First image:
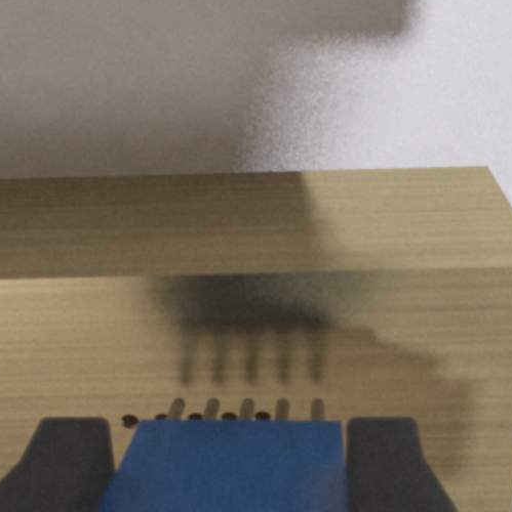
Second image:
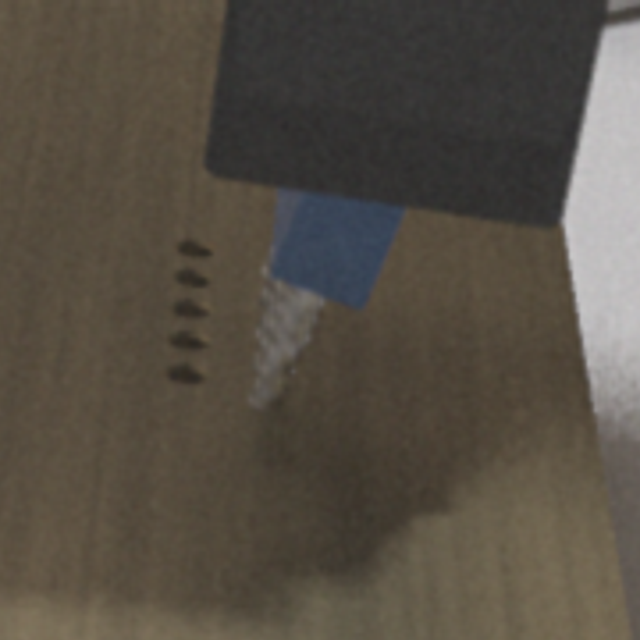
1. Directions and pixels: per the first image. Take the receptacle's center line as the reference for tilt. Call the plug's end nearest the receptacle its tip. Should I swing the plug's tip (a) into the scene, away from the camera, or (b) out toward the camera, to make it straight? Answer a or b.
b
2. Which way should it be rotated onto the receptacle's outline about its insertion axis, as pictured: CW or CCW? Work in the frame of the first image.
CCW
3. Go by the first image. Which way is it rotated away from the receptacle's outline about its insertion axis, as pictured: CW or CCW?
CW
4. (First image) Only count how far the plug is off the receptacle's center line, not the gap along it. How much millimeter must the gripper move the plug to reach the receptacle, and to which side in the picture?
7 mm to the left
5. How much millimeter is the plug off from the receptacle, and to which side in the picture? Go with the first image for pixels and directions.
7 mm to the right
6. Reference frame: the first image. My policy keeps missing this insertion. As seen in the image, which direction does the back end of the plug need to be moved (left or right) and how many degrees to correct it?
Right, 3 degrees
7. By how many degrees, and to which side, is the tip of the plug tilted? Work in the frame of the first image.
3° to the right
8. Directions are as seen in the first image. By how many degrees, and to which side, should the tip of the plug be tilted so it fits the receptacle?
3° to the left
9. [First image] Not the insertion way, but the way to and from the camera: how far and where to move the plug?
7 mm farther from the camera
